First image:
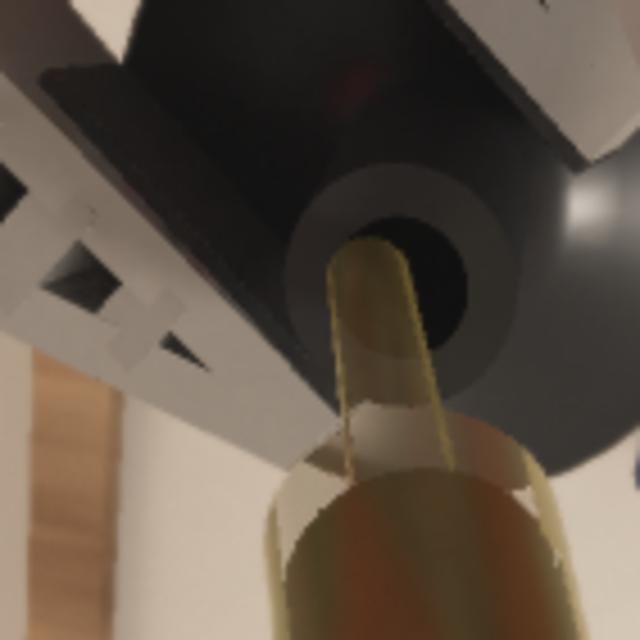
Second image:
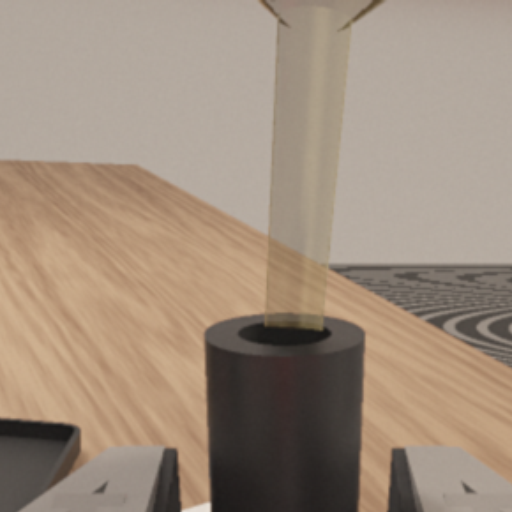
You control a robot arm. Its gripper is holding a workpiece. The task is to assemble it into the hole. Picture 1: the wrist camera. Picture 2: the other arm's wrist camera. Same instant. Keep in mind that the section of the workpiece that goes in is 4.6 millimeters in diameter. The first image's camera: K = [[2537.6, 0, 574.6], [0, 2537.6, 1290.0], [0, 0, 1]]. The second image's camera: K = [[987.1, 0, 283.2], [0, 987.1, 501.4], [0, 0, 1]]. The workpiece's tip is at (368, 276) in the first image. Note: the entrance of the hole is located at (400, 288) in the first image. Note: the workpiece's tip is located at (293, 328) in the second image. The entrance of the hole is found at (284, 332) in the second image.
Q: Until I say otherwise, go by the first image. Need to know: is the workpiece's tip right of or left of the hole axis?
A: left
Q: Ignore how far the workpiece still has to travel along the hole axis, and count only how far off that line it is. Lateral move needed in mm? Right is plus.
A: 1.4 mm
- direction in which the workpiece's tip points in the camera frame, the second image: [-0.07, 0.99, 0.13]
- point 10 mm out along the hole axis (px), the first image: (382, 343)
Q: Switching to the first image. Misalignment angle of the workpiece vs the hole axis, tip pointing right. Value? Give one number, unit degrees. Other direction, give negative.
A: -9
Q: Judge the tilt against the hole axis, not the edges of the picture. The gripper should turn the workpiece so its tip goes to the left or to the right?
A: So the tip goes to the right.
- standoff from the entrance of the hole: 0.7 mm
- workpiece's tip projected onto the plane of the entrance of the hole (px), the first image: (369, 272)
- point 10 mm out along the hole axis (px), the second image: (284, 172)
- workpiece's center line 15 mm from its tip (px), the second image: (310, 81)
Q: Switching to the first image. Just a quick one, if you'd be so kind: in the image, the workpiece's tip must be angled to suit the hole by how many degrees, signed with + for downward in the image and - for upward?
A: +15°
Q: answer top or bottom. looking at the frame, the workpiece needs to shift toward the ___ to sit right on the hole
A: bottom
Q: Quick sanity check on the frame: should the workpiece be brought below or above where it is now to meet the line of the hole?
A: Below
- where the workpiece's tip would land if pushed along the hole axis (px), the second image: (293, 338)
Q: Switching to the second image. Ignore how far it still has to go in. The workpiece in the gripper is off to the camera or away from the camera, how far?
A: To the camera, 1.4 mm.
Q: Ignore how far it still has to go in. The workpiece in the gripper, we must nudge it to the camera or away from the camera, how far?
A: Away from the camera, 1.4 mm.
